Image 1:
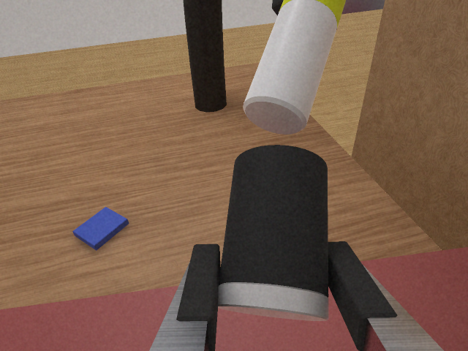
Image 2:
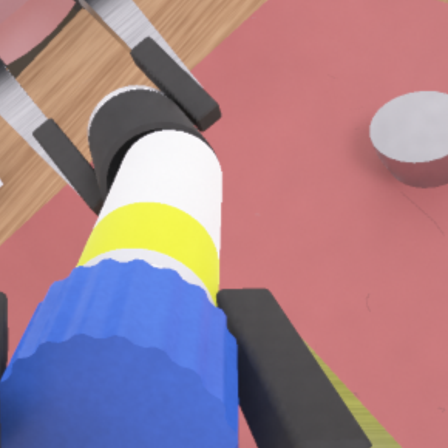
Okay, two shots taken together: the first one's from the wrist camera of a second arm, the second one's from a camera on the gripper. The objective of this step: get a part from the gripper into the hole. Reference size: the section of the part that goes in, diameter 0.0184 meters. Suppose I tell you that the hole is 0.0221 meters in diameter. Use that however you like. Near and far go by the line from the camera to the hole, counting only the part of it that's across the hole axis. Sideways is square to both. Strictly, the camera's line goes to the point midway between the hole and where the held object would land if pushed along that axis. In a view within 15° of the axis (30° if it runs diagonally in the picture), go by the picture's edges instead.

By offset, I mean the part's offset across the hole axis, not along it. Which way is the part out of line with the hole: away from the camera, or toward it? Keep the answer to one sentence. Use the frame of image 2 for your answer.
It is out of line toward the camera.
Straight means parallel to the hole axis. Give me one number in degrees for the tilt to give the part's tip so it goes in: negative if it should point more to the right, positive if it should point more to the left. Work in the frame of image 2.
+14°
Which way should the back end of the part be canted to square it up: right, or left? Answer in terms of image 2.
It should be canted right.
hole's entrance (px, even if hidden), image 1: [279, 169]
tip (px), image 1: [273, 119]
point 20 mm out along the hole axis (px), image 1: [283, 109]
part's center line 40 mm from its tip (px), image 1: [311, 9]
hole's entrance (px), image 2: [159, 180]
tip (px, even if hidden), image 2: [170, 176]
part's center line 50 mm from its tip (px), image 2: [136, 325]
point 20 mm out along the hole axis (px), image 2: [179, 218]
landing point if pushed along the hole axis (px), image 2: [158, 155]
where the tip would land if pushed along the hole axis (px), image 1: [269, 160]
